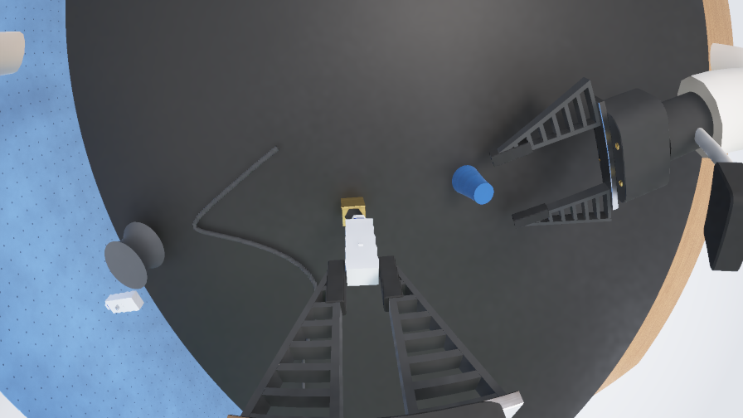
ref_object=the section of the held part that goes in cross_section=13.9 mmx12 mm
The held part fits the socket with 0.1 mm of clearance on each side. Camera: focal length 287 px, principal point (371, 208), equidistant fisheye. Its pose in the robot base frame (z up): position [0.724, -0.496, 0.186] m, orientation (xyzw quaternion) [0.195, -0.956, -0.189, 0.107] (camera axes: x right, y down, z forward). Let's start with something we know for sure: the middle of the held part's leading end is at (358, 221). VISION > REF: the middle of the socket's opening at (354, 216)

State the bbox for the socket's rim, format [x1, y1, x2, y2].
[345, 208, 362, 223]
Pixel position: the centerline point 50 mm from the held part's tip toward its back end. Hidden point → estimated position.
(361, 264)
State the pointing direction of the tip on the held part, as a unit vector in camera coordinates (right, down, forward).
[-0.07, -0.46, 0.89]
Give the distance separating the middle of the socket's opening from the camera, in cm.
21.3 cm
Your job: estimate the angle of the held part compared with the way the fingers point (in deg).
0°
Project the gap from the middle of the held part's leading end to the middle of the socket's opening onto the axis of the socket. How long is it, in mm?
5.9 mm
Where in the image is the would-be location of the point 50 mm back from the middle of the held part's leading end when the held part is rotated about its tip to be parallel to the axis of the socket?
(366, 260)
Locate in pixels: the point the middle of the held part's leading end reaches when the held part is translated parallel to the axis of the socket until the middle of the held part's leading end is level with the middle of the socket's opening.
(358, 218)
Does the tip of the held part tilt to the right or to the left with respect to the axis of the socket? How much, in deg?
right, 4°
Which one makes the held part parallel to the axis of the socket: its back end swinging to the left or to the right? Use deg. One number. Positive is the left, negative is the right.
-4
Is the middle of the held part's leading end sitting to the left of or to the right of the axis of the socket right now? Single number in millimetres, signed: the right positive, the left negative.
2.7
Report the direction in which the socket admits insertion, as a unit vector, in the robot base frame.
[0.00, 0.00, -1.00]
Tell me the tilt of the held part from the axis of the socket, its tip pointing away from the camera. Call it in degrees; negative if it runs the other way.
-3
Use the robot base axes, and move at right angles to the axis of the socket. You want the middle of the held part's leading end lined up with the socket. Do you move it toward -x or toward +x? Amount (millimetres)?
+x, 3.5 mm
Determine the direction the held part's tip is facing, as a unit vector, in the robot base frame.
[-0.03, -0.08, -1.00]
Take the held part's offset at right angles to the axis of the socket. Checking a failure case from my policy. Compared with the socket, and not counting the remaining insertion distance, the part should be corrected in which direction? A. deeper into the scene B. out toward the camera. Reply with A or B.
B
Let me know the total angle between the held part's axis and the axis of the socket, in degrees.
5°
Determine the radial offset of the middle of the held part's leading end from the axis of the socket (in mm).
3.5 mm
